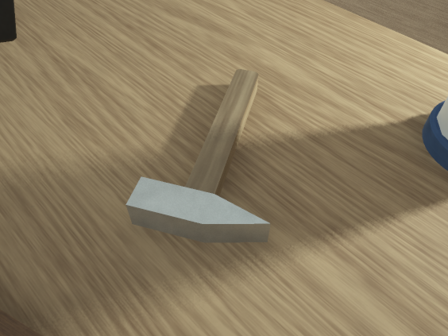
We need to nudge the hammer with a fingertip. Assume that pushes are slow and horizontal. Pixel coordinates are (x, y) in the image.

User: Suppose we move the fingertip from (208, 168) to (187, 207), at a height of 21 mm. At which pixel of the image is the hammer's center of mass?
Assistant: (192, 204)

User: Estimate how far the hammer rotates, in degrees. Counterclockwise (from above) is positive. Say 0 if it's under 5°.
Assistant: 0
